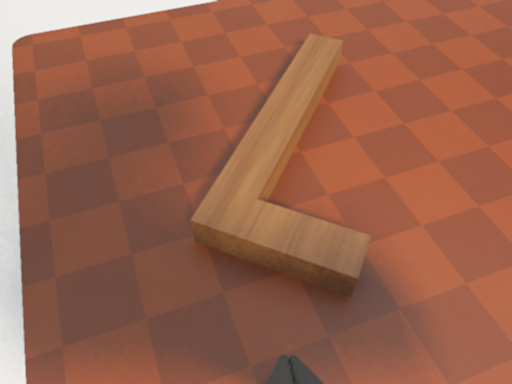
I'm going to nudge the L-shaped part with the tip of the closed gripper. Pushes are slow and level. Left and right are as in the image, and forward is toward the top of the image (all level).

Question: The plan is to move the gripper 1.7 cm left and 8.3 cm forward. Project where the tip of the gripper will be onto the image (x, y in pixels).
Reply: [241, 183]

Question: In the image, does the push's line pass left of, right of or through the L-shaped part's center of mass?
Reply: Left of it

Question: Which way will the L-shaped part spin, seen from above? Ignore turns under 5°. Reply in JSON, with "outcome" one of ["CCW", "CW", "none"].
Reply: {"outcome": "CW"}
